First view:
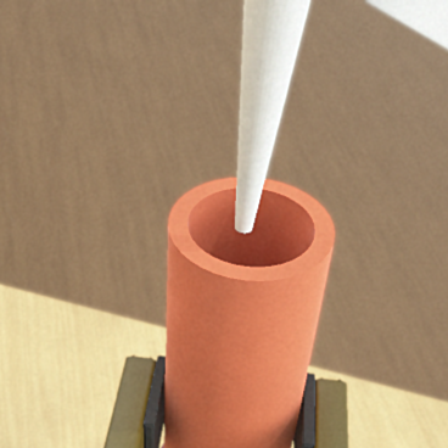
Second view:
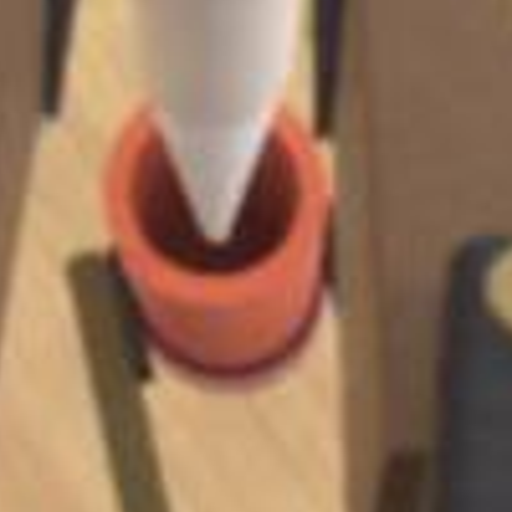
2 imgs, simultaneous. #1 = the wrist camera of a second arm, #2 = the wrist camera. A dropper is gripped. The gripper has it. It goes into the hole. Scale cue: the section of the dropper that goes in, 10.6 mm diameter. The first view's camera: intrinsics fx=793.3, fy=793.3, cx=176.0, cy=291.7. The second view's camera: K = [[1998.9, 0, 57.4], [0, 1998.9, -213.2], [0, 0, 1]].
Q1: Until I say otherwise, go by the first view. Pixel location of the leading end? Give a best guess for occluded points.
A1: (243, 227)
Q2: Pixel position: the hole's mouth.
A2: (251, 225)
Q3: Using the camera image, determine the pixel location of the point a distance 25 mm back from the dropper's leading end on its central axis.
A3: (272, 28)
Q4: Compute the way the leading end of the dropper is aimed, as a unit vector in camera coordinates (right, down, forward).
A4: [-0.06, 0.76, 0.65]
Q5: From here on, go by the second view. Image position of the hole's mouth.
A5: (214, 190)
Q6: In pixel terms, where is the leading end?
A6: (215, 229)
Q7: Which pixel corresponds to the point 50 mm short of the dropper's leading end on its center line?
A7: (212, 68)
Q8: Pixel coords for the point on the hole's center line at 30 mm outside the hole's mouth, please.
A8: (205, 121)
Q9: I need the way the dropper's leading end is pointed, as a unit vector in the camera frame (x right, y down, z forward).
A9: [0.07, 0.43, 0.90]
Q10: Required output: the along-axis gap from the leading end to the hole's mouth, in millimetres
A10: 3 mm
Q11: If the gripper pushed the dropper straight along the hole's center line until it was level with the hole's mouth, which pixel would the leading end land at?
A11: (215, 234)
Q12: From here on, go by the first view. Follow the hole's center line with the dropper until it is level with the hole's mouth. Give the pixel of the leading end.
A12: (241, 244)
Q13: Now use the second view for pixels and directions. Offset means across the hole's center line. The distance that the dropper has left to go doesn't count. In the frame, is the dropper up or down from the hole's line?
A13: It's down from the line in the frame.
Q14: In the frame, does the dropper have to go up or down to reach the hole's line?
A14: It has to go up in the frame.
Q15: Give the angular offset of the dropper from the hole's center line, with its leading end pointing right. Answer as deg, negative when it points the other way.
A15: -1.3
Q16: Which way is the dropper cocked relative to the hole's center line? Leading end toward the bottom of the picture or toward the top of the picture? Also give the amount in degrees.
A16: down, 3.4°
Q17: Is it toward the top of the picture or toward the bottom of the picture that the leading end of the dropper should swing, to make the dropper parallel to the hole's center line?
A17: up
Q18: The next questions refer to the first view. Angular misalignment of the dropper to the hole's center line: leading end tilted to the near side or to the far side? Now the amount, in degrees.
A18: near side, 3.0°
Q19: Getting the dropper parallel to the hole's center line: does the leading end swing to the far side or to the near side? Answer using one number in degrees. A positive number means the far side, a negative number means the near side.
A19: 3.0
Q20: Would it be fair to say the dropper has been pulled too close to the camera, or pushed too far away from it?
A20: pulled
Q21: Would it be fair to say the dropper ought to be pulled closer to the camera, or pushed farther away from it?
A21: pushed
